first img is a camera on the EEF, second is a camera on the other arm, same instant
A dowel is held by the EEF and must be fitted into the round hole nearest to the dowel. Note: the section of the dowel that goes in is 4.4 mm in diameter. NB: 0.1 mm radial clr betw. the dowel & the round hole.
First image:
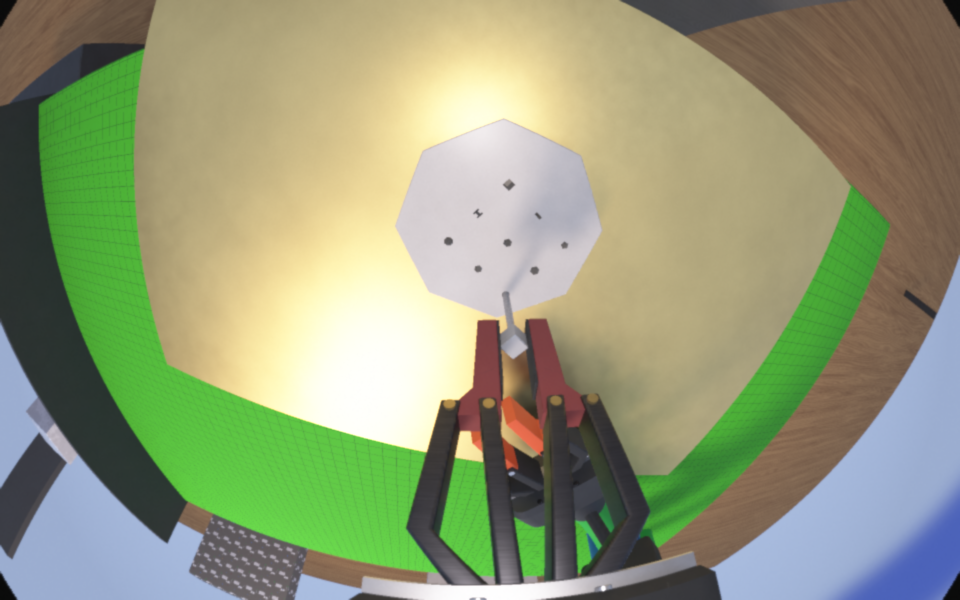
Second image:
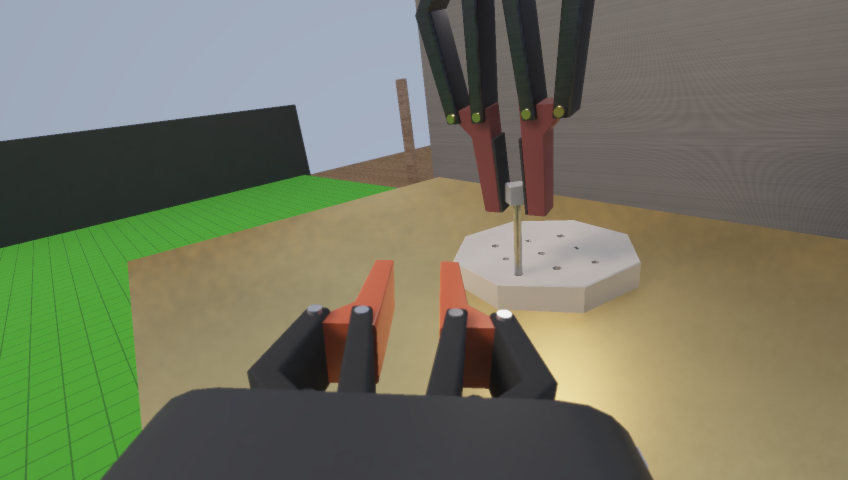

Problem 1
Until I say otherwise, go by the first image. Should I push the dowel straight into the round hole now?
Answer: Yes. It's lined up and straight, so guide it straight in.
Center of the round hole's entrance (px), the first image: (505, 294)
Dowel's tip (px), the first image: (505, 295)
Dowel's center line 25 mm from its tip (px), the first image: (509, 316)
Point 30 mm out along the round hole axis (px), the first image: (509, 321)
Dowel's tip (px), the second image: (518, 273)
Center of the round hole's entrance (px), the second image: (518, 274)
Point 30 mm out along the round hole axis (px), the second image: (517, 225)
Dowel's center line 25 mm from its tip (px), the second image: (517, 233)
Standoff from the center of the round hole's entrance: 0.2 mm
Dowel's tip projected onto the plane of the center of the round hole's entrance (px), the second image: (518, 274)
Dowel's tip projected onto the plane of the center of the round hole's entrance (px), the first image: (505, 294)
